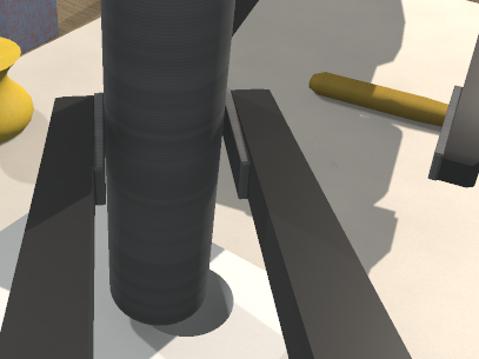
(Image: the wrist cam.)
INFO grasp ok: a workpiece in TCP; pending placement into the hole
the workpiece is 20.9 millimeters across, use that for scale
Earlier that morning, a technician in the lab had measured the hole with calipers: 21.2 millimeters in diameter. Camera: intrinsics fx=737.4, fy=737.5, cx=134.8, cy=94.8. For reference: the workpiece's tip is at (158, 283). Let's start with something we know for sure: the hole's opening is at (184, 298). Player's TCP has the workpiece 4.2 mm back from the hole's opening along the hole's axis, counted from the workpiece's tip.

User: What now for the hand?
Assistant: Swing the workpiece's back end 7° to the far side, pivoting on its tip. Move the workpiece 5.7 mm right. Then push it straight in.
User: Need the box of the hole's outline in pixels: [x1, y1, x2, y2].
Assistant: [136, 263, 233, 336]
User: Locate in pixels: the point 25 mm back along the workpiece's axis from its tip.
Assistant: (161, 202)
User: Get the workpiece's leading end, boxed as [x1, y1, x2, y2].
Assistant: [109, 245, 207, 325]
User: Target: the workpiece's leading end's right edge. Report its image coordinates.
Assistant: (207, 285)
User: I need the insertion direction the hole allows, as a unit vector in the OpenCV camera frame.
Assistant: [0.02, 0.86, 0.51]
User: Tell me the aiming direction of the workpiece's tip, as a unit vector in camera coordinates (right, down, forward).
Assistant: [0.00, 0.79, 0.62]
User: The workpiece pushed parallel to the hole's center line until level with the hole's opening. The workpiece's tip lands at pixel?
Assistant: (158, 297)
